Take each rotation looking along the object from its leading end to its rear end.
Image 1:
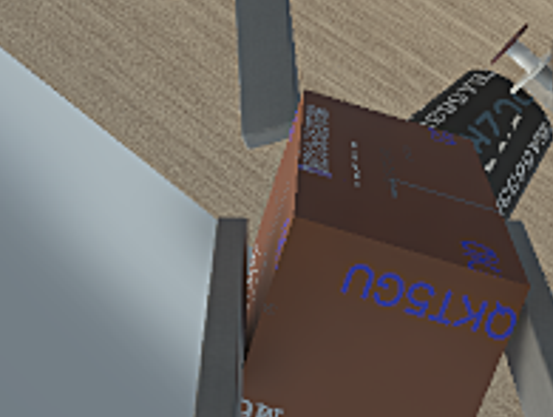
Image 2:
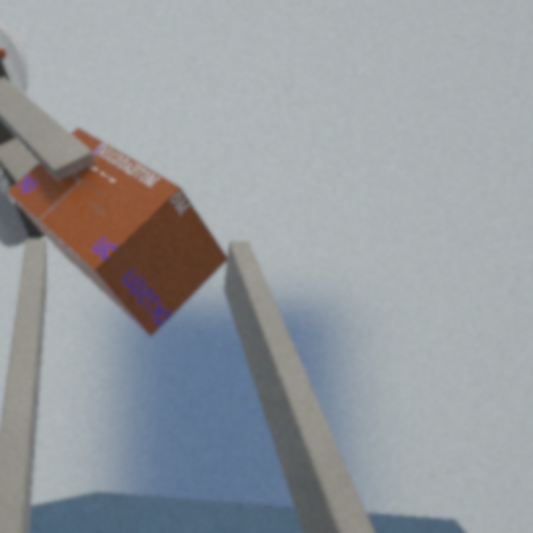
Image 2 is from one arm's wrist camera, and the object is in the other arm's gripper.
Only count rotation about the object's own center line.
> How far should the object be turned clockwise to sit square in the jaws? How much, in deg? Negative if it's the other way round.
+16
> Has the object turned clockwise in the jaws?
no
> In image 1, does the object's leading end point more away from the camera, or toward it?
away
